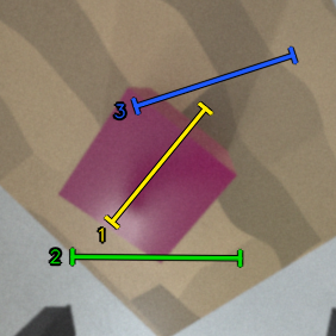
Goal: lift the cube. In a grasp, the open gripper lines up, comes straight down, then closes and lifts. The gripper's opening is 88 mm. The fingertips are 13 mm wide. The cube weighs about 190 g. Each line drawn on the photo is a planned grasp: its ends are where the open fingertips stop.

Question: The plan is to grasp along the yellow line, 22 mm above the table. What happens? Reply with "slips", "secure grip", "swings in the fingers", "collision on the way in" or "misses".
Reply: secure grip
